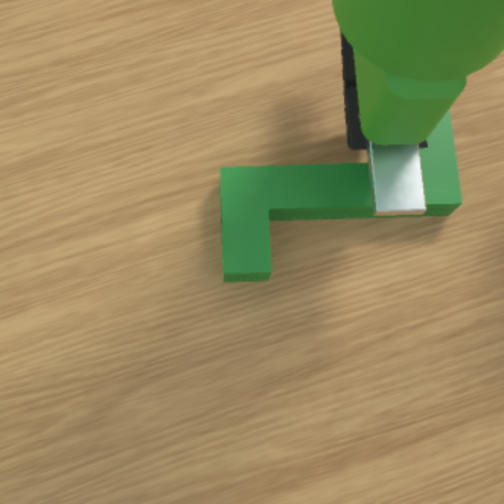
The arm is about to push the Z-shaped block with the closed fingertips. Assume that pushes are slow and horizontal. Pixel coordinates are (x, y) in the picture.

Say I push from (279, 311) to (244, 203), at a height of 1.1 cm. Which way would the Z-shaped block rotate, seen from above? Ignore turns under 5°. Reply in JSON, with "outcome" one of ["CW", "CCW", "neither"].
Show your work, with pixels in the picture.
In the picture, it goes mostly up.
The center of mass is at (336, 191).
The push's line passes left of the center of mass.
Pushing up, left of the center of mass, turns it clockwise.
Answer: {"outcome": "CW"}
